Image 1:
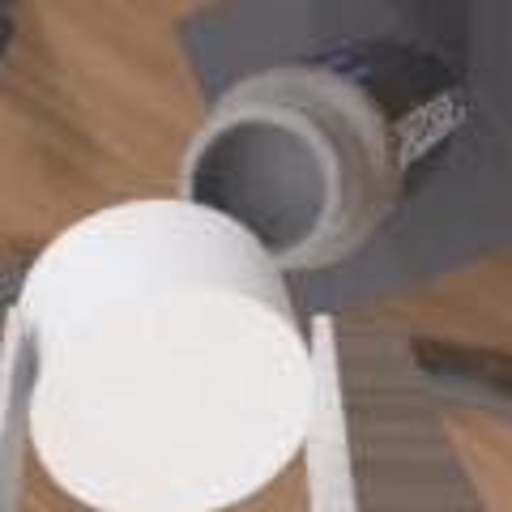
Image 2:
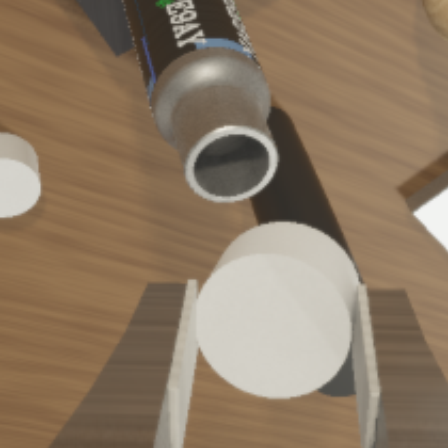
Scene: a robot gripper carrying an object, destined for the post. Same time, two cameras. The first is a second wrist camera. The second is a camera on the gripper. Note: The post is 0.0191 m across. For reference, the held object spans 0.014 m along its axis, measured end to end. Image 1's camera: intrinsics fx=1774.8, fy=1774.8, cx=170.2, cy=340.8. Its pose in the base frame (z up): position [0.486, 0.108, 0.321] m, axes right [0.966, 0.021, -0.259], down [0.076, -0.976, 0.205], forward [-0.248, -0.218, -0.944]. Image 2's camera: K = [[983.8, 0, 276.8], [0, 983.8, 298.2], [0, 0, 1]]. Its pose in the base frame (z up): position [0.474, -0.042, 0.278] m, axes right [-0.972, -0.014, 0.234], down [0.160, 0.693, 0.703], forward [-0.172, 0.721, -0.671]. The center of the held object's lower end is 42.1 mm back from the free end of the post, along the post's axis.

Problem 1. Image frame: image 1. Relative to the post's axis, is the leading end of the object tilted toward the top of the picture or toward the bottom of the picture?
Up
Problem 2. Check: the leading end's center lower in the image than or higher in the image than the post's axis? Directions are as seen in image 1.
Lower
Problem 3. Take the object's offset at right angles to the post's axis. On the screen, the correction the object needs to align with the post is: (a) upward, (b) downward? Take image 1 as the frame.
(a) upward
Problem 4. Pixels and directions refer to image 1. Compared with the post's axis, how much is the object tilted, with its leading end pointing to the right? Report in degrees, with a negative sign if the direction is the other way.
-22.3
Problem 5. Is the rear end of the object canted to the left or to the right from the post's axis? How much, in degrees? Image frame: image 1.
22.3° right
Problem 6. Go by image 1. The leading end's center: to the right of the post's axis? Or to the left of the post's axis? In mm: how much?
0.9 mm left
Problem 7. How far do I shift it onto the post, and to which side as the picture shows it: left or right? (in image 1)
0.9 mm to the right
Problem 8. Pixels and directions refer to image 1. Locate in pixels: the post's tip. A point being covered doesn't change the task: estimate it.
[257, 189]
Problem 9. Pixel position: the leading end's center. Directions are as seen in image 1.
[150, 315]
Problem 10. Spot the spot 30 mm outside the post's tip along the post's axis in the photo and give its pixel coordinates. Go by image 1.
[192, 228]
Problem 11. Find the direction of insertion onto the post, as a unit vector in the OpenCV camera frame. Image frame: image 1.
[0.26, -0.20, 0.94]
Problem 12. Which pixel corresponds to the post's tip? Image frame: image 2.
[232, 166]
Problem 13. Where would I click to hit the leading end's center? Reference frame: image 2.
[287, 290]
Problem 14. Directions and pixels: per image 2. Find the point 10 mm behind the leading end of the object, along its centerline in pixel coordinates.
[276, 316]
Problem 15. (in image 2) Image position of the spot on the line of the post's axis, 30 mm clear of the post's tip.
[266, 269]
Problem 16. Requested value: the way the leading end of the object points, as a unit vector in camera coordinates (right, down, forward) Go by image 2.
[0.17, -0.40, 0.90]
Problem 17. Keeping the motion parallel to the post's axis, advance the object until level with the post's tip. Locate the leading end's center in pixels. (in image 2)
[234, 140]
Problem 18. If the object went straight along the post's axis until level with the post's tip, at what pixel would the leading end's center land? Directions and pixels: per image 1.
[250, 244]
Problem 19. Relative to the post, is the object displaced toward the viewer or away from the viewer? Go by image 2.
Toward the viewer
